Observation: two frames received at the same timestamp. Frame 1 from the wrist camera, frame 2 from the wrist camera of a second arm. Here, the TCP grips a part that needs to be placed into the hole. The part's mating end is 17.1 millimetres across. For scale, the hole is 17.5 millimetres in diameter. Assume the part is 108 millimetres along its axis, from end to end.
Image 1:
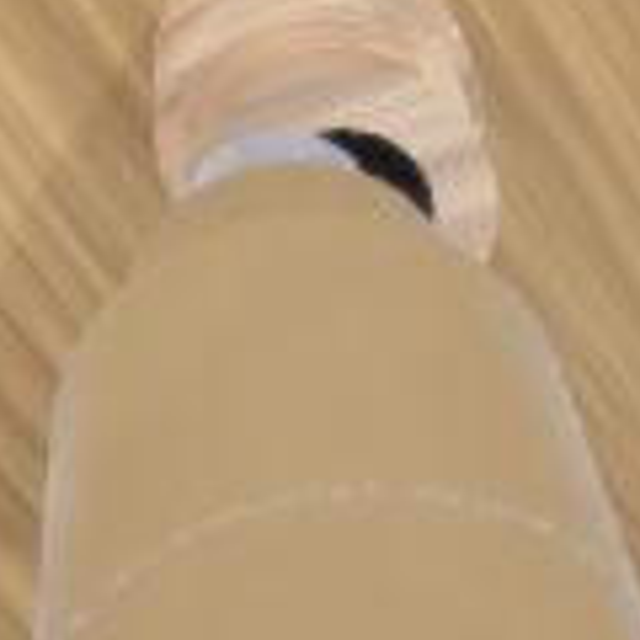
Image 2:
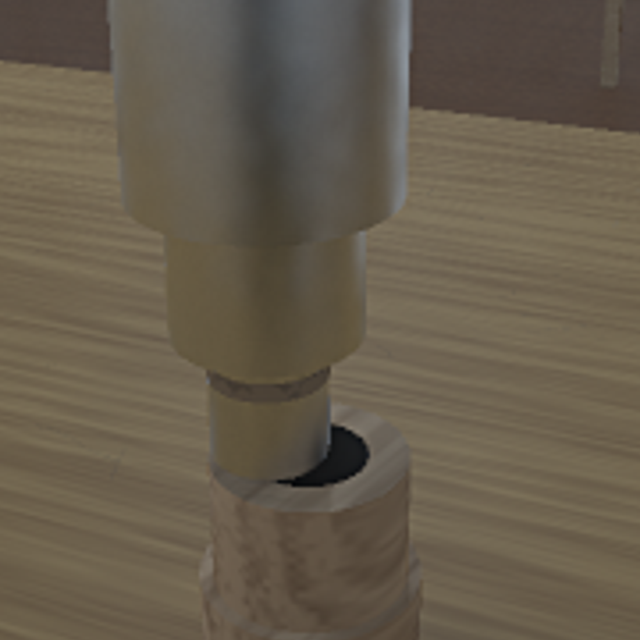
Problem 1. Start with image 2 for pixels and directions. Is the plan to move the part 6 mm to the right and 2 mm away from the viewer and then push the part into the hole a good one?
Yes. It's already straight, so go ahead.
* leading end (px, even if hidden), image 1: [277, 213]
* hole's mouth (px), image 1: [339, 217]
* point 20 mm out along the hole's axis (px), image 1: [360, 320]
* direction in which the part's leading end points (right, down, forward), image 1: [0.00, -0.35, 0.94]
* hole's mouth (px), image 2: [309, 453]
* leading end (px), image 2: [270, 448]
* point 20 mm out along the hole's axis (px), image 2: [308, 329]
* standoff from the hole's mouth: 2 mm
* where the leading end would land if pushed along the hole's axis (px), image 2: [270, 461]
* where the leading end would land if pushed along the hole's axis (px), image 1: [275, 204]
